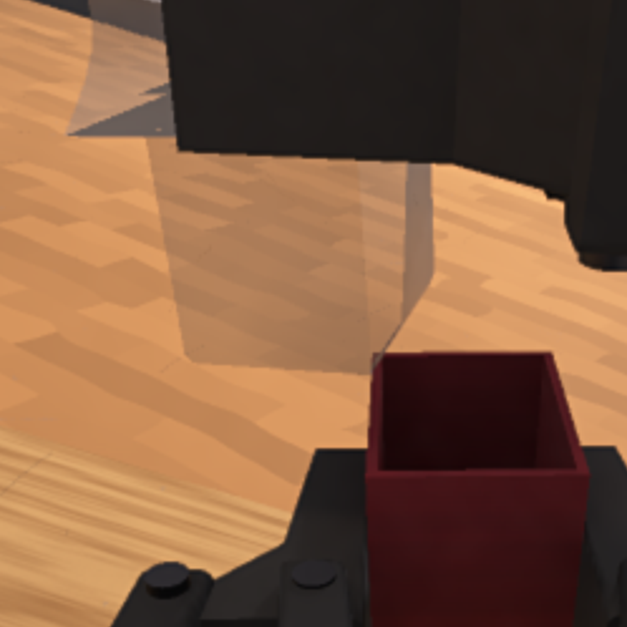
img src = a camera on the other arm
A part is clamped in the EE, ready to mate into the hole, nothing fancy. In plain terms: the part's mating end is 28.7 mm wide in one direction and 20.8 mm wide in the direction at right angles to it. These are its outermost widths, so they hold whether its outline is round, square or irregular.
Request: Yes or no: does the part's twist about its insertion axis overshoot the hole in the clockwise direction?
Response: Yes

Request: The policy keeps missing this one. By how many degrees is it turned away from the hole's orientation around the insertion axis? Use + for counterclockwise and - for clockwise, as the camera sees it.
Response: -15°

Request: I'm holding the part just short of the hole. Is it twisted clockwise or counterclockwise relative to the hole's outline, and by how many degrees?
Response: Clockwise, 15 degrees.

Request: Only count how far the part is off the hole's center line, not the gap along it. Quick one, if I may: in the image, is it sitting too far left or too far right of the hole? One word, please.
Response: left

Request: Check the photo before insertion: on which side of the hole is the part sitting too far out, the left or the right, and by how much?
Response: The left, 17.7 mm

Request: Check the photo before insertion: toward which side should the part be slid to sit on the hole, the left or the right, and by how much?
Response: The right, 17.7 mm

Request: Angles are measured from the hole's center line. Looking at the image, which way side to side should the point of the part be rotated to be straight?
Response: Left
